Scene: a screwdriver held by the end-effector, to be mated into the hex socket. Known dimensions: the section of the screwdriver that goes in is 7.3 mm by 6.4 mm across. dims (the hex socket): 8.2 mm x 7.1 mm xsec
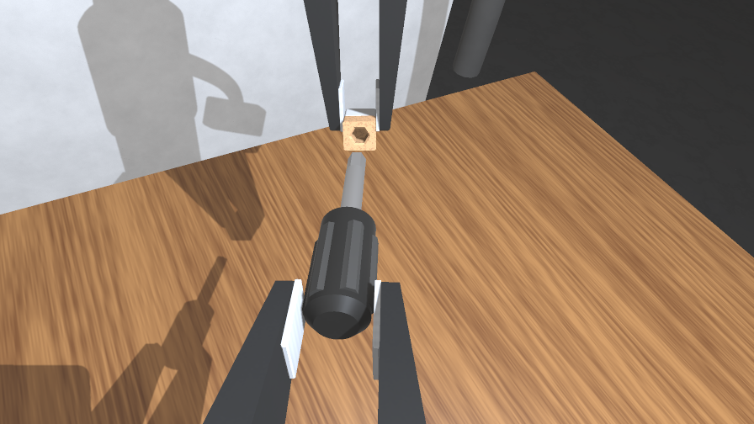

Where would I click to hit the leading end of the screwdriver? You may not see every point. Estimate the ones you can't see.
(357,158)
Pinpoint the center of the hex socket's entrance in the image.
(359,136)
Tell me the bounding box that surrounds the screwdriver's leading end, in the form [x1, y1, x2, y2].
[349, 152, 364, 164]
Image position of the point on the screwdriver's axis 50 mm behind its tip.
(346,244)
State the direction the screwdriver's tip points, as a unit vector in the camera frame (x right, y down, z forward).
[0.03, -0.64, 0.77]
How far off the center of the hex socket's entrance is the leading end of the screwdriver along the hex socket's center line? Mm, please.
29.5 mm
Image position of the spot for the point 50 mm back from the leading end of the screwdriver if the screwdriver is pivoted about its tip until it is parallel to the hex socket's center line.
(351,215)
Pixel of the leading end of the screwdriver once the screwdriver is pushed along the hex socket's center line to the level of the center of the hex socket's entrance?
(359,136)
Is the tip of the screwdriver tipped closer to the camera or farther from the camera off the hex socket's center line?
Closer
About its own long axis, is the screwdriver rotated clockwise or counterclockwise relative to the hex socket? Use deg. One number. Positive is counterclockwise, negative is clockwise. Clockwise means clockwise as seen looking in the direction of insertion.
0
